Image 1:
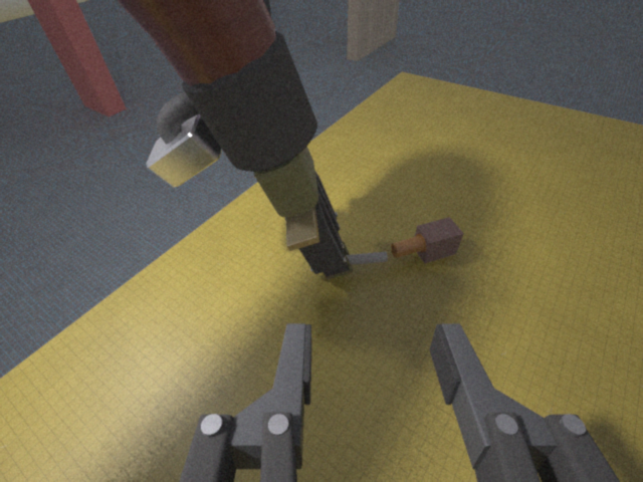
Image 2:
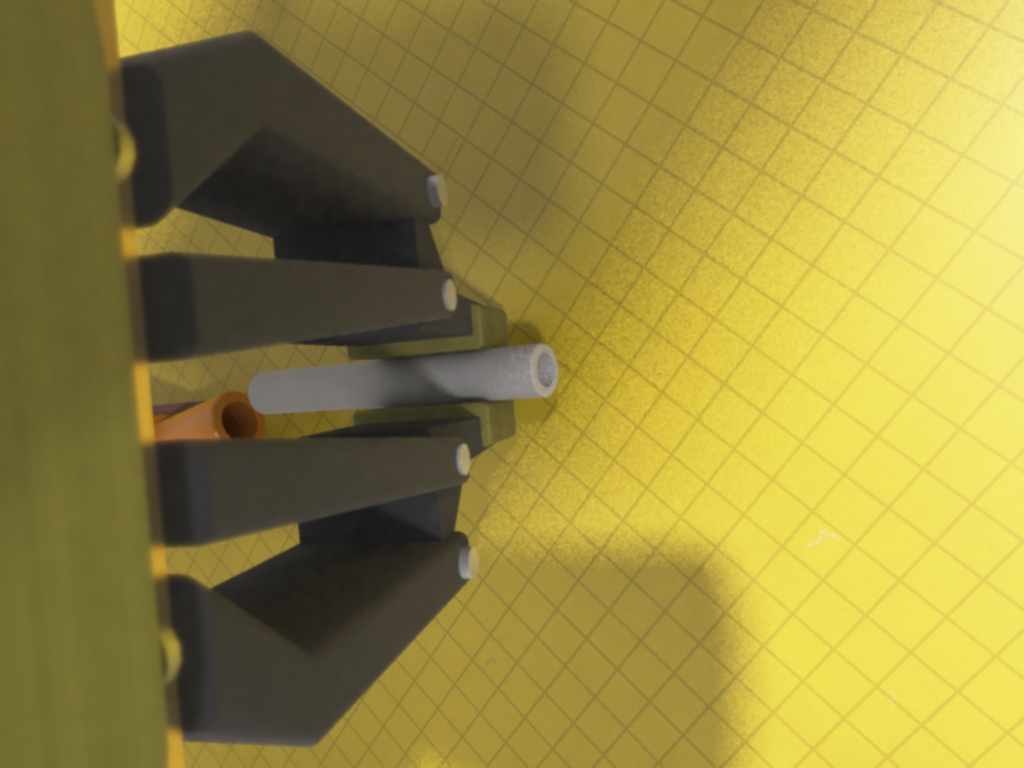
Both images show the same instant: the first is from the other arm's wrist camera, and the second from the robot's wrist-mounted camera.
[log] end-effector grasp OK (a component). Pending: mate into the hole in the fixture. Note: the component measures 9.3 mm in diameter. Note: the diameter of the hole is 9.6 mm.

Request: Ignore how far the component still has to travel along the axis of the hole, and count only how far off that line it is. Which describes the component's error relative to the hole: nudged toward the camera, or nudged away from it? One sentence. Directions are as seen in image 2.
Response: It's nudged away from the camera.

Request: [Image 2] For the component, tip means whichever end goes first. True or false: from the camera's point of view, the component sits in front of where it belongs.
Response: False

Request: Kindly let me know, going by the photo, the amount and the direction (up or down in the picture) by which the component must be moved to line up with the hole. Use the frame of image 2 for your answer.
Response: Down, 3.6 mm

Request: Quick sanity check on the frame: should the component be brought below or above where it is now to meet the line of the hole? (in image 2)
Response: Below

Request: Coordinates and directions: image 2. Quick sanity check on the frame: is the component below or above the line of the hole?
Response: Above

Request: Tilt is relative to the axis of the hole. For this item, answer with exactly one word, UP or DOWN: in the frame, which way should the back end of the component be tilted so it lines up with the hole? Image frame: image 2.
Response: UP
